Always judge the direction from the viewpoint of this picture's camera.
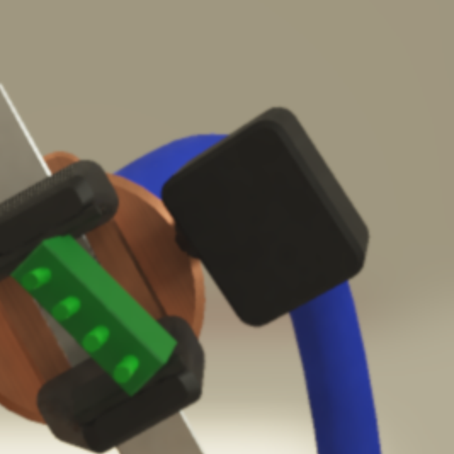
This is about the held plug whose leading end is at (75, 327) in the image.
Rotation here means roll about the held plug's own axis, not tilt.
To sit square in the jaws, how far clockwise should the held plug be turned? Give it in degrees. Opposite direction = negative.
+16
